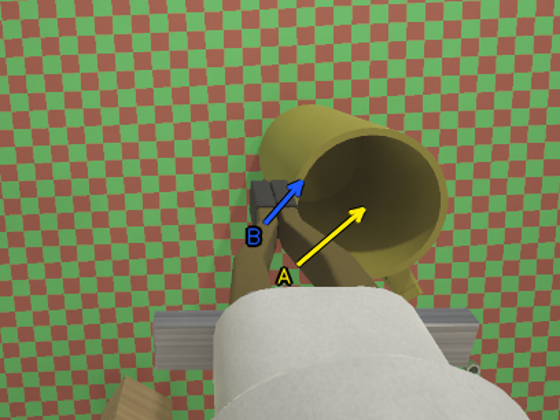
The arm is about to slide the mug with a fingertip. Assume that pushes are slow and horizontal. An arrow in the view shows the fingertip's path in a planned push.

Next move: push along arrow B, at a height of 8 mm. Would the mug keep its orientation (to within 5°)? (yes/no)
yes
